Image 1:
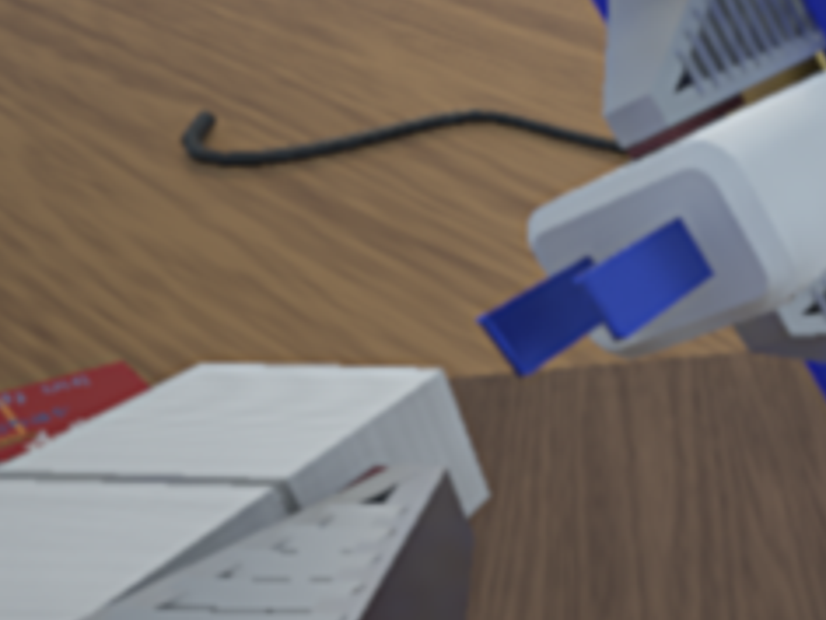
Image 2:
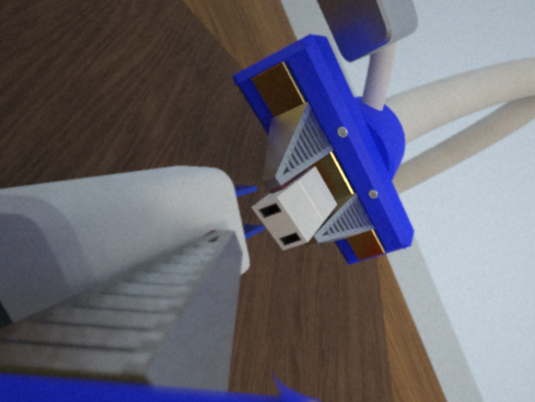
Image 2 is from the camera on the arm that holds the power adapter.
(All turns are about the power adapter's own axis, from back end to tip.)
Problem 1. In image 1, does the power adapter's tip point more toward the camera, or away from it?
Toward
